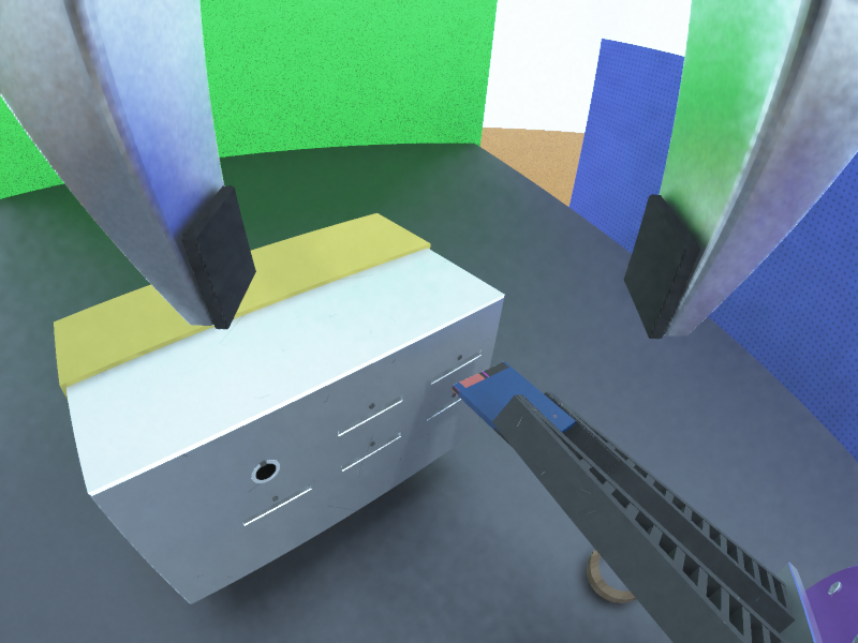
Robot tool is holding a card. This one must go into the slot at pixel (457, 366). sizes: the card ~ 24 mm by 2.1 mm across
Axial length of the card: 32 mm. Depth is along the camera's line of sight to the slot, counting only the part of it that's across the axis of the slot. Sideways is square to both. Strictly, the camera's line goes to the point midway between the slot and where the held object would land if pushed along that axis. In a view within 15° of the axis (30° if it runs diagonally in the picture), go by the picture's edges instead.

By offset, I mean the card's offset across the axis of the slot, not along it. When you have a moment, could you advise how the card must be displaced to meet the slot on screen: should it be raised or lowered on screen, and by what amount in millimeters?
Lowered, 2.1 mm
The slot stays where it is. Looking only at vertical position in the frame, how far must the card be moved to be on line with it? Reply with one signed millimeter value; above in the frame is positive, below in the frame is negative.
-2.1 mm
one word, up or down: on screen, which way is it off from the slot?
up
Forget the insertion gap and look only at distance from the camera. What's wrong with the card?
Too close to the camera.
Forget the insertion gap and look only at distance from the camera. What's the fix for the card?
Move it away from the camera.
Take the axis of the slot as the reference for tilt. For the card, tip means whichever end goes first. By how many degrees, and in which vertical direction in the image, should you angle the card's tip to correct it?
4° down
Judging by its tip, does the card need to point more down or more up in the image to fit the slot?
down
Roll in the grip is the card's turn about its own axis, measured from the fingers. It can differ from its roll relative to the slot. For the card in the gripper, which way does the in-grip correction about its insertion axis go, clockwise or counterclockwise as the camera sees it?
clockwise
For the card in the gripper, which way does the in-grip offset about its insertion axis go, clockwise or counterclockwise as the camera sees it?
counterclockwise
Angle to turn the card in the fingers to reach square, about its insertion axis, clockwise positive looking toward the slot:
+26°
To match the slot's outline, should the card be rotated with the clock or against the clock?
against
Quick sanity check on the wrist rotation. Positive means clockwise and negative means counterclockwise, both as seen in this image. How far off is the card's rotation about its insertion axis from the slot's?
7°
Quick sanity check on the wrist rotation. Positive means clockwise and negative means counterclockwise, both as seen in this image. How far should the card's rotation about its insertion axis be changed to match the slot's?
-7°
